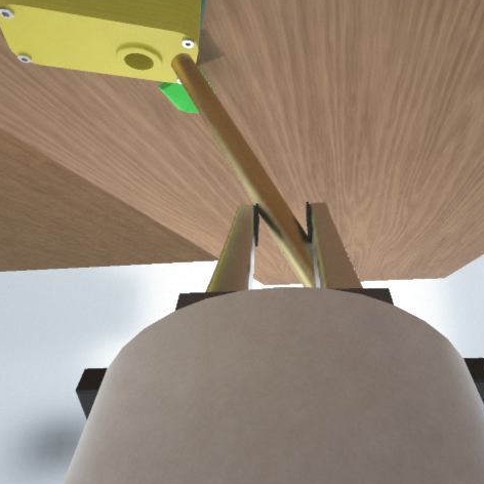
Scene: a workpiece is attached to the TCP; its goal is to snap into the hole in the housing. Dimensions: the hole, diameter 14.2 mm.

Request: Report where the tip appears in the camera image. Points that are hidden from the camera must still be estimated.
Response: (181, 62)

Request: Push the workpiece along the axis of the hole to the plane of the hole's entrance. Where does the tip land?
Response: (182, 48)

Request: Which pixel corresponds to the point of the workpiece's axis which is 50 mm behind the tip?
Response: (225, 133)

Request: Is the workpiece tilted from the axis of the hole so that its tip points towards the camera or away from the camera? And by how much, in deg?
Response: Away, 21.3 deg

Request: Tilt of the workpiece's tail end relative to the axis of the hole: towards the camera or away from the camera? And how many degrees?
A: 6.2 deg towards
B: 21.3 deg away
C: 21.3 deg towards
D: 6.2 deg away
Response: C

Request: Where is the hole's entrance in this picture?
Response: (139, 61)

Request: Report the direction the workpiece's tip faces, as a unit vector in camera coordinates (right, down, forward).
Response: [-0.49, -0.71, 0.51]

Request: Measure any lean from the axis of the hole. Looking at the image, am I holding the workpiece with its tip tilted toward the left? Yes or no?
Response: Yes

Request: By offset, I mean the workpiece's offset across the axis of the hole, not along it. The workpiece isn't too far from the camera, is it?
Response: No, it isn't.

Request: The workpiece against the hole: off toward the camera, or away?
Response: toward the camera

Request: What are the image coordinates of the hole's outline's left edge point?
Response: (124, 59)
